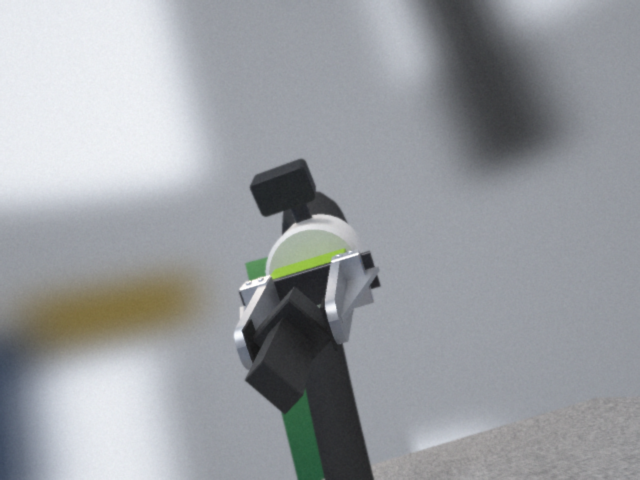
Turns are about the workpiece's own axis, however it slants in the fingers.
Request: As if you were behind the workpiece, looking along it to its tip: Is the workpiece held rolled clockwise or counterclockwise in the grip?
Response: clockwise
